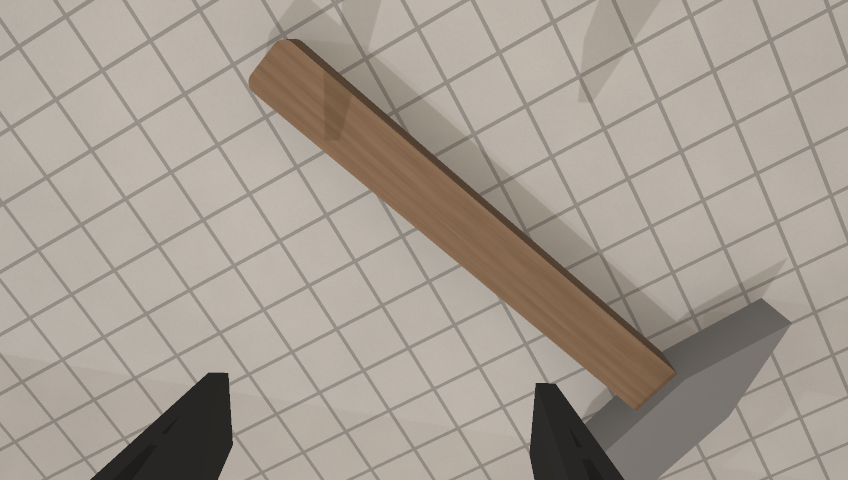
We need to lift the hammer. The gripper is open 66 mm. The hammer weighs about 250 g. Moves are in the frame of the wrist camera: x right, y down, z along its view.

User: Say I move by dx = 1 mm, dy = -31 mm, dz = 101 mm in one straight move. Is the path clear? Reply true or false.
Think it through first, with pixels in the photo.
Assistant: Path of the gripper's tip: (381, 414) to (402, 258)
Height above the table: 90 mm to -15 mm
After 76 mm, a finger hits the hammer at (501, 266).
Answer: false
